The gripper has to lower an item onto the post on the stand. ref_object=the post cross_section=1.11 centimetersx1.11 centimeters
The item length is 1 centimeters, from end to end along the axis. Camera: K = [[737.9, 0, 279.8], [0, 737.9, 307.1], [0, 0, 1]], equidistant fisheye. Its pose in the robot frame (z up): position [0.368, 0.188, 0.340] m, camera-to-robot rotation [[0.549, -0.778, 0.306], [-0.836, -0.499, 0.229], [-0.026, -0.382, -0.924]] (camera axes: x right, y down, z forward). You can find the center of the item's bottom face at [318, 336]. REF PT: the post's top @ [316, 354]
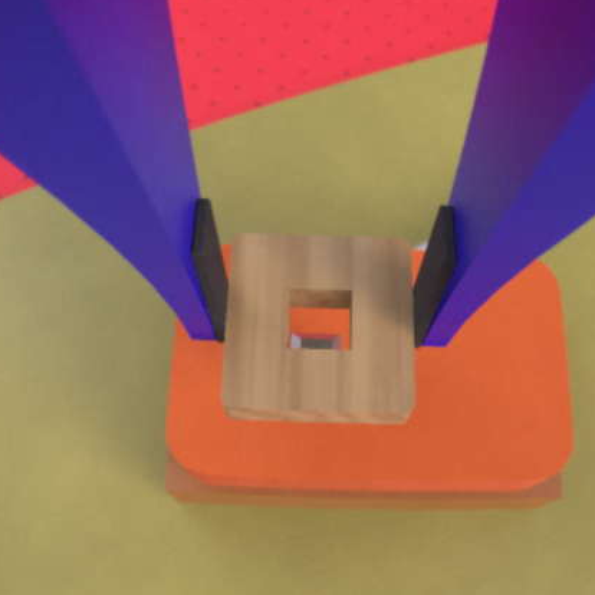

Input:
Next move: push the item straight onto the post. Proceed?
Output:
Yes. It's lined up and straight, so push it straight on.
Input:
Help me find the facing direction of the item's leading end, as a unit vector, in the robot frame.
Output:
[0.00, 0.00, -1.00]
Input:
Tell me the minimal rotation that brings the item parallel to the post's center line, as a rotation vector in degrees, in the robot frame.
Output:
[0, 0, 0]
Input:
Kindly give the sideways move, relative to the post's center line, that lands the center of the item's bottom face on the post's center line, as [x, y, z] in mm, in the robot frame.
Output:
[-0.2, 0.3, 0.0]
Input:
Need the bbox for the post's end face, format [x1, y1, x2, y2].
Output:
[299, 338, 332, 370]
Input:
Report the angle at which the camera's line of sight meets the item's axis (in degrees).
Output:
20
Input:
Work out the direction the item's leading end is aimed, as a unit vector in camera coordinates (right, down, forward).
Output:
[0.02, 0.38, 0.92]
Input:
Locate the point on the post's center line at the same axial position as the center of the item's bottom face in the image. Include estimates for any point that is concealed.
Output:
[317, 336]
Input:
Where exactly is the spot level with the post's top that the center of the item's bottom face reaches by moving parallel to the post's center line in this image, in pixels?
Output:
[317, 354]
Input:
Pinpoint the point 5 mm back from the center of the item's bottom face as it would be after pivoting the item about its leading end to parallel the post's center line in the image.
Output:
[319, 327]
